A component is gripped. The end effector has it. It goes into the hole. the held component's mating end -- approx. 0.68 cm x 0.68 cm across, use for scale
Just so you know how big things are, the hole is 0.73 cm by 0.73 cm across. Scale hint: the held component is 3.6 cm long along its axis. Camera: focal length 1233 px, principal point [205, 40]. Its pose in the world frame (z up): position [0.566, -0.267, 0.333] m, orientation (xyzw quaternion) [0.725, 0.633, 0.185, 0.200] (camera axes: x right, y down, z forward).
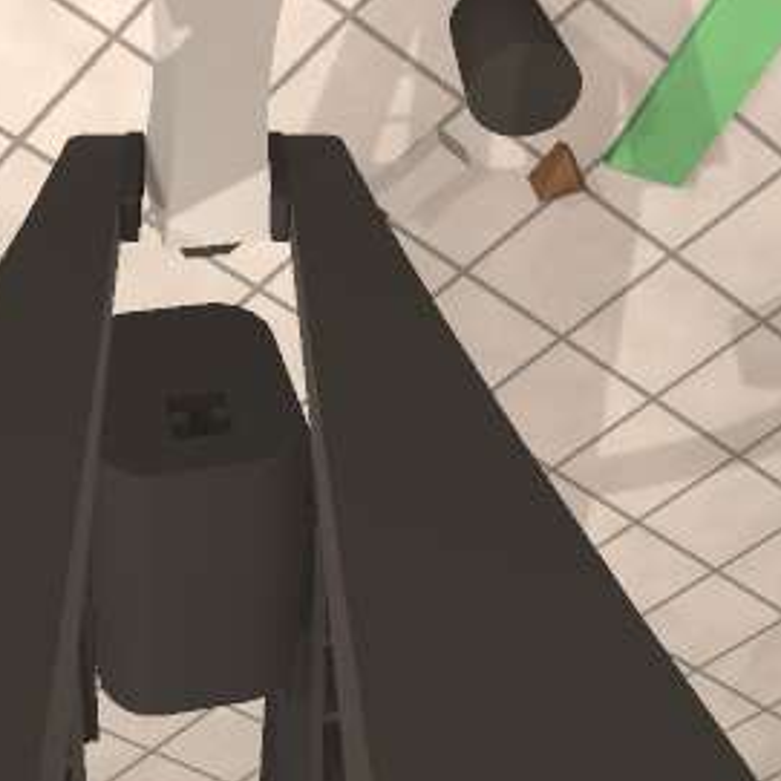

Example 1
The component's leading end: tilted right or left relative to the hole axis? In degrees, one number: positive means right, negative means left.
-2
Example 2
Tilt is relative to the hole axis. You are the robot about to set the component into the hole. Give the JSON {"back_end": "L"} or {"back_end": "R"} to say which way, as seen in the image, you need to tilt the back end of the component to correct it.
{"back_end": "L"}
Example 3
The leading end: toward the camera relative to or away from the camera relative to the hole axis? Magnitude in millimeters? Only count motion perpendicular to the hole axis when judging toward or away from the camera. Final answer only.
2.2 mm toward
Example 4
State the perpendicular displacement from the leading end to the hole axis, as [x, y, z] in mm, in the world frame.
[0.2, -0.4, -2.2]
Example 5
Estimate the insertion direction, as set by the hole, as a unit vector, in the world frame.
[0.98, -0.13, 0.13]
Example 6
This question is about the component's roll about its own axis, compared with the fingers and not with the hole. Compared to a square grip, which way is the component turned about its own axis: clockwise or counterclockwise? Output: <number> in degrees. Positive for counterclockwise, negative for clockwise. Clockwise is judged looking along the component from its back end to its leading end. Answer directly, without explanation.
12
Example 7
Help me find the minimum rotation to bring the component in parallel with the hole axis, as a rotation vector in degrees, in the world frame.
[0, -2, 2]
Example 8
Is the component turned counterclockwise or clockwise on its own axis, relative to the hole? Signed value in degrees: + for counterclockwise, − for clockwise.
2
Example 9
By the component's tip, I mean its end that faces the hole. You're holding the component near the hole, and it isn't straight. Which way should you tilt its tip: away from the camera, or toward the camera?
toward
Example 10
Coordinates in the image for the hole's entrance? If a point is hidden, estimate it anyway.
[199, 414]
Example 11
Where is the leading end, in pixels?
[203, 243]
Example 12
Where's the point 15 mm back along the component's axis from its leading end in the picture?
[207, 123]
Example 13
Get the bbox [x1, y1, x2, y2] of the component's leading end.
[178, 229, 229, 258]
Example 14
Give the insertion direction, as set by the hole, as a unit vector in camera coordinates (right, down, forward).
[0.00, 0.91, 0.40]
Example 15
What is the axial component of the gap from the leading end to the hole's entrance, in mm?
25.3
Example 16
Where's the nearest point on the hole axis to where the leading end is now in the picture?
[199, 232]
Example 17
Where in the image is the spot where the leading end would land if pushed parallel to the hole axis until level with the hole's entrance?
[203, 427]
